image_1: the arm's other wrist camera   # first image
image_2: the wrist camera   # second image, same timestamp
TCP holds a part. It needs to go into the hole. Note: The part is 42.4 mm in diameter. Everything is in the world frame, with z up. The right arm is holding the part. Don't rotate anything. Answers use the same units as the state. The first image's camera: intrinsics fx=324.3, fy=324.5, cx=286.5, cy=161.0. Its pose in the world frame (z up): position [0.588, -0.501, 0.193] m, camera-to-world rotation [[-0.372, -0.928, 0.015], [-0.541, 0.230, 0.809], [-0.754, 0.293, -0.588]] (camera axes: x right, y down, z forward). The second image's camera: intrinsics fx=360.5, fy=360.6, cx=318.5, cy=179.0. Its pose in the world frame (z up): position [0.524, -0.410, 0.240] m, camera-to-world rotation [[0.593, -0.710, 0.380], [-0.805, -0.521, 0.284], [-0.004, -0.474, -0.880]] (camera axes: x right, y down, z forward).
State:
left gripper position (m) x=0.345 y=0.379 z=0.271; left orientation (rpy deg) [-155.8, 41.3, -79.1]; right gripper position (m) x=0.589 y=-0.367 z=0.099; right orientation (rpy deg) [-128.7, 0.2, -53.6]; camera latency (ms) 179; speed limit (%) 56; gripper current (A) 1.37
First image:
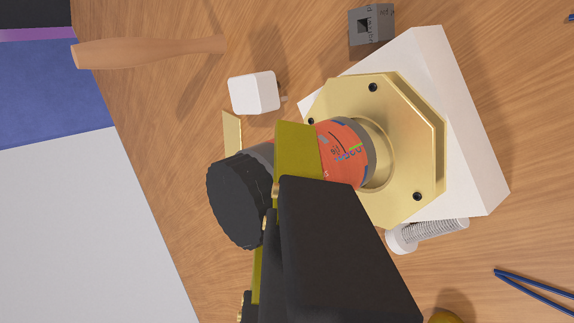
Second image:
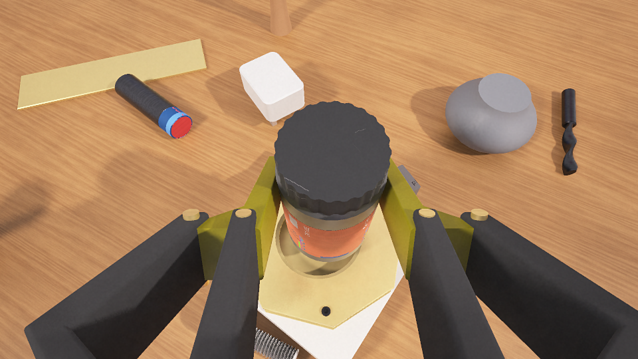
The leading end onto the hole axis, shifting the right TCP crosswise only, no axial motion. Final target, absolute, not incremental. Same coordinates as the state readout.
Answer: x=0.584 y=-0.365 z=0.099
